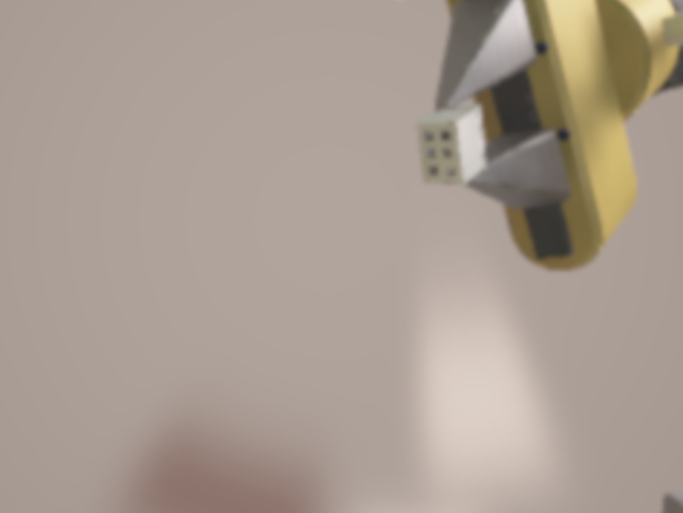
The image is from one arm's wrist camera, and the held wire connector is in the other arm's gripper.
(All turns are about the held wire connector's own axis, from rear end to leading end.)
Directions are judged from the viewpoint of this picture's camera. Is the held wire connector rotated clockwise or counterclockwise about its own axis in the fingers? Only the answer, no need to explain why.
Clockwise
